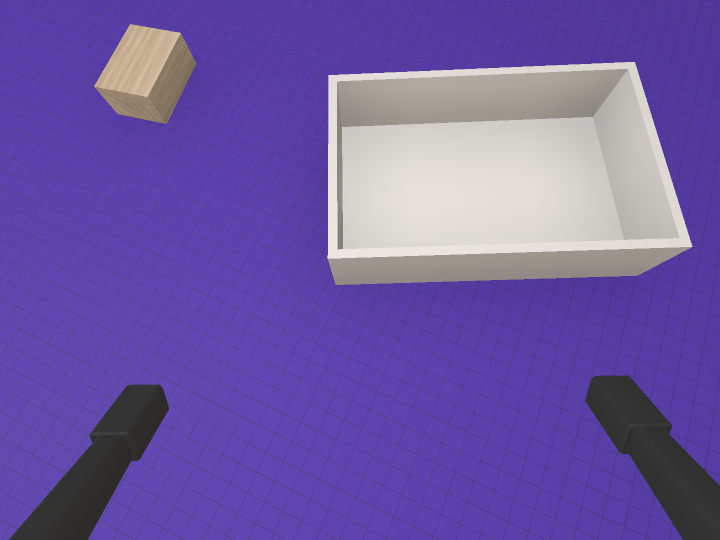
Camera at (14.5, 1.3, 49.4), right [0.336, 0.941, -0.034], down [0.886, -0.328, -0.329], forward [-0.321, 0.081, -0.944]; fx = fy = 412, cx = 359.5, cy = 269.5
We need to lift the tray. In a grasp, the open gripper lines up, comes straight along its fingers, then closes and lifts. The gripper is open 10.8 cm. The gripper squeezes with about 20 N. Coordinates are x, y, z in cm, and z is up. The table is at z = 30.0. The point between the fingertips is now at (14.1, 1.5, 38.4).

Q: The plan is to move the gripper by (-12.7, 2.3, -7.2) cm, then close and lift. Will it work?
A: Yes.

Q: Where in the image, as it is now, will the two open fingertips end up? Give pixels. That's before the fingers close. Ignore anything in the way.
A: (229, 151) and (434, 144)

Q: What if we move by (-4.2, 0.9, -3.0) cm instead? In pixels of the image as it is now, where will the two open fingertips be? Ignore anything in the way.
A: (207, 277) and (508, 269)

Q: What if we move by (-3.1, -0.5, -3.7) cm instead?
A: (187, 322) and (482, 315)
